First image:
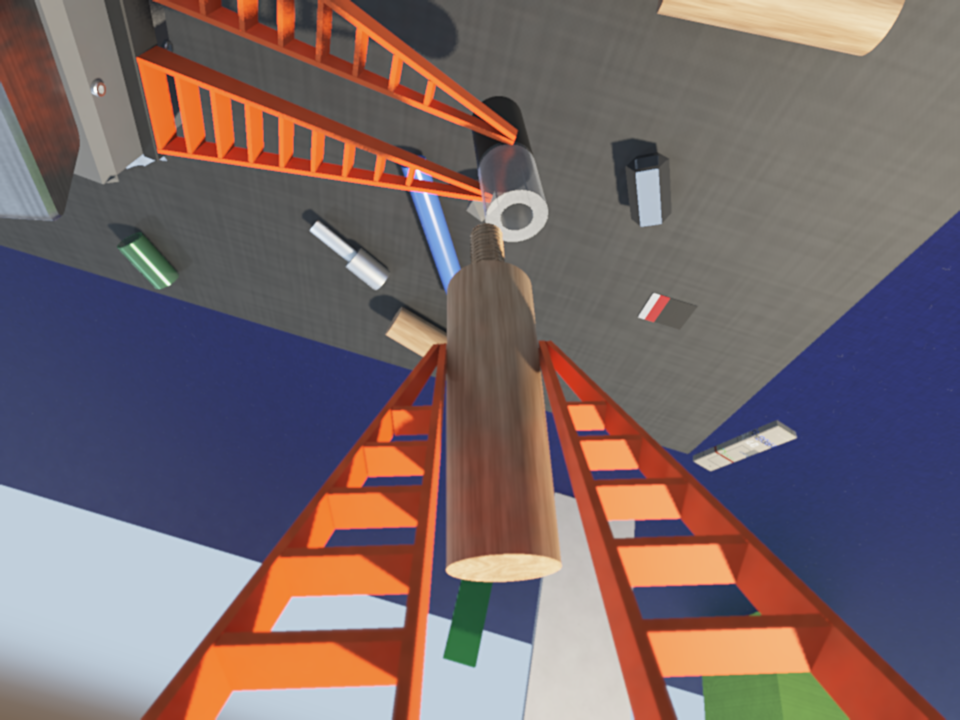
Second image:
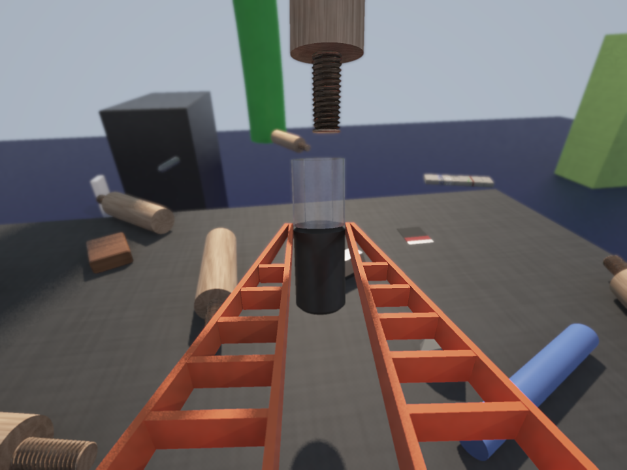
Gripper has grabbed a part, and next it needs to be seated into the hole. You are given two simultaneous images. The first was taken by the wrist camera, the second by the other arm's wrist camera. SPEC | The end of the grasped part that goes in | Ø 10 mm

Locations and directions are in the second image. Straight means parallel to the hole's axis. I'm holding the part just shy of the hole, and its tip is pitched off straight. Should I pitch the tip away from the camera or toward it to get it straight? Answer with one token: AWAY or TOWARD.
TOWARD
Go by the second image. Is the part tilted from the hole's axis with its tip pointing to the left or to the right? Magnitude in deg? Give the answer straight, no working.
left, 1 degree
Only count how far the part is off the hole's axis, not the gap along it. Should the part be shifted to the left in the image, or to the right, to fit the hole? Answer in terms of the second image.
It should be shifted to the left.
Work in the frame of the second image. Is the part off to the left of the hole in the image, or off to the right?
It's off to the right.
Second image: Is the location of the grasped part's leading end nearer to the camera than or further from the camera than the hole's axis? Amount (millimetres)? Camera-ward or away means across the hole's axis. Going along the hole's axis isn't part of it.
nearer, 10.1 mm
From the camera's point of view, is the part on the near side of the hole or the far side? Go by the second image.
The near side.
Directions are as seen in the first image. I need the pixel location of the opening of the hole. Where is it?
(516, 217)
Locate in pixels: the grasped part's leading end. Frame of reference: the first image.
(486, 235)
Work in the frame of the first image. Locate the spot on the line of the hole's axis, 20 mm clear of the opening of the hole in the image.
(526, 261)
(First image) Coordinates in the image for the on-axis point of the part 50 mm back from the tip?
(493, 369)
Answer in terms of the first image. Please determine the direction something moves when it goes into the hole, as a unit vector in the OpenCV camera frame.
[-0.09, -0.81, 0.57]
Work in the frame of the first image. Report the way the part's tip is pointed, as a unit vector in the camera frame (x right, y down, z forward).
[-0.03, -0.82, 0.58]
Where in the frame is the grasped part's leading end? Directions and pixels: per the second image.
(326, 132)
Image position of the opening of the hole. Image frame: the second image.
(317, 159)
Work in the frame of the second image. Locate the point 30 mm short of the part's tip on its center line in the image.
(326, 33)
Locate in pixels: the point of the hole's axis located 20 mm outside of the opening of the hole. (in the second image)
(316, 102)
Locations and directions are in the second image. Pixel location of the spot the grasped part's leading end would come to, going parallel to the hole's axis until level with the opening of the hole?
(326, 157)
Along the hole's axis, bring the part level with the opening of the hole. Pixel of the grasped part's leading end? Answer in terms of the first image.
(483, 217)
